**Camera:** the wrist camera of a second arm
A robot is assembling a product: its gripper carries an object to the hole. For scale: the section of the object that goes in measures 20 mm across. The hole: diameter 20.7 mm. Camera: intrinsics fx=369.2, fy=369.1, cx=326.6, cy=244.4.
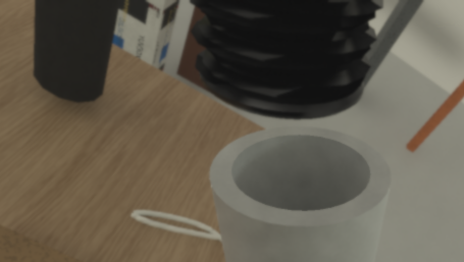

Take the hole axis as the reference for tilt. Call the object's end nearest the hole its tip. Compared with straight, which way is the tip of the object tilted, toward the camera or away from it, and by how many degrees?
Away from the camera, 2°
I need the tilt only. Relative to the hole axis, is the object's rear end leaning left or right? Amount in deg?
4° right
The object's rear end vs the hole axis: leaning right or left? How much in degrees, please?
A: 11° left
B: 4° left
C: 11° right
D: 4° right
D
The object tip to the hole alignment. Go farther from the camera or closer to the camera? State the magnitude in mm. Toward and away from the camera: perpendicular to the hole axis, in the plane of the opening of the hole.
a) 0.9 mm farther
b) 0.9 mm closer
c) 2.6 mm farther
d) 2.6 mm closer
c
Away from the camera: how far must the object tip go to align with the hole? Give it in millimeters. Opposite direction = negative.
+2.6
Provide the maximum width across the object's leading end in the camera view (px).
153
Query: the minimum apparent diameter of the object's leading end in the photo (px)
63
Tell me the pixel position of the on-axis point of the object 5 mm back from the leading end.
x=286, y=37
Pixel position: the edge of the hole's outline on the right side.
x=369, y=168
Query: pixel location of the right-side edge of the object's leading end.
x=357, y=90
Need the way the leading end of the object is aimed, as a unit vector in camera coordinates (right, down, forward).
[-0.13, 0.69, 0.71]
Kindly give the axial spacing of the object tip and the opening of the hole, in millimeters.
13.4
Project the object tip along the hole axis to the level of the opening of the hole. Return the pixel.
x=286, y=177
